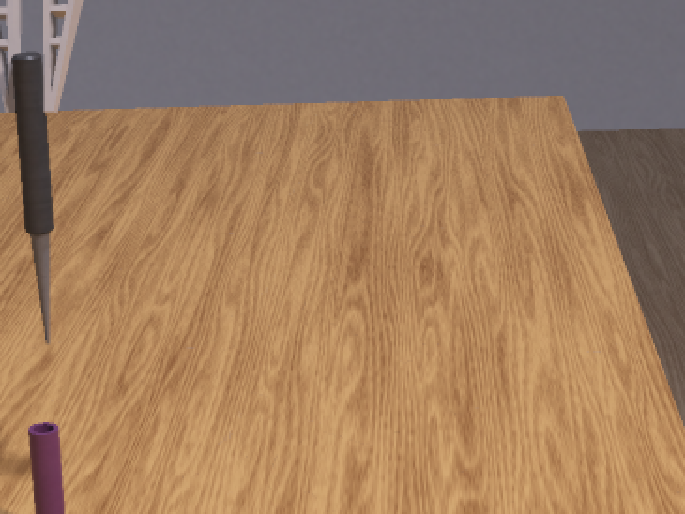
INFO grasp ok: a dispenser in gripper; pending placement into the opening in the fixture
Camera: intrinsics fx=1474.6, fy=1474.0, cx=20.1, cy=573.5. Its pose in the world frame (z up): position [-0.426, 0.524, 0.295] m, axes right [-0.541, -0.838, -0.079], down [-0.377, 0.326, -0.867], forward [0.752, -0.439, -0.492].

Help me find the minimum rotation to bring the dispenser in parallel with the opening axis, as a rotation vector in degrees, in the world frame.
[0, 0, 0]
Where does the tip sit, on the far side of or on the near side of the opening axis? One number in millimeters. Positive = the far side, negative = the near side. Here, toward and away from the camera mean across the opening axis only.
-1
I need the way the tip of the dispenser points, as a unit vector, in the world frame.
[0.00, 0.00, -1.00]
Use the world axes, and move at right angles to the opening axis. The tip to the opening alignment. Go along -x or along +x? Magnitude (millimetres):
3 mm +x
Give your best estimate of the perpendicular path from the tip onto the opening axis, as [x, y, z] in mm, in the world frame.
[3.4, 3.1, 0.0]
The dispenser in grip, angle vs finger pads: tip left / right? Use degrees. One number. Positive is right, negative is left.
0
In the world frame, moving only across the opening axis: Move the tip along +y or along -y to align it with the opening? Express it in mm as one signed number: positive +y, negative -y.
3
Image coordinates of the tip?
[48, 343]
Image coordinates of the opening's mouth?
[43, 428]
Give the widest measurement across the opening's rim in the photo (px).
21
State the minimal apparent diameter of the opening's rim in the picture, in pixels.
9
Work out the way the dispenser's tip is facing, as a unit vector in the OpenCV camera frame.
[0.08, 0.87, 0.49]
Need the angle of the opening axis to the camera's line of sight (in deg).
66
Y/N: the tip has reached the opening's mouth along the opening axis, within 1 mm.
No
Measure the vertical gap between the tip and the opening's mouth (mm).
37
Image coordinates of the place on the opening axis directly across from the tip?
[36, 343]
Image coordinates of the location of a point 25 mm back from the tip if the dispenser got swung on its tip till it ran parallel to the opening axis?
[43, 282]
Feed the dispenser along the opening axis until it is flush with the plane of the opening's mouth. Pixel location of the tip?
[54, 429]
